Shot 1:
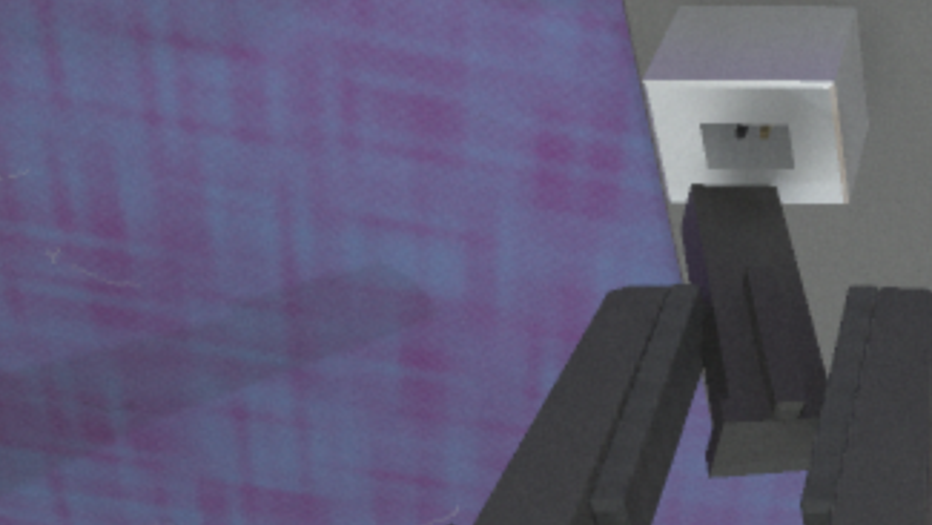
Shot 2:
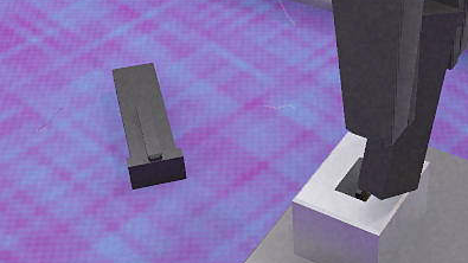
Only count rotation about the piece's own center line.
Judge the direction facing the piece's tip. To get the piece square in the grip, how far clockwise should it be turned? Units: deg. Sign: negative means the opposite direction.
19

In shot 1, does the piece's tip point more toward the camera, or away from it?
Away

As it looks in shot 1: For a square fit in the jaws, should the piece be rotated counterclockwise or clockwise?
Counterclockwise
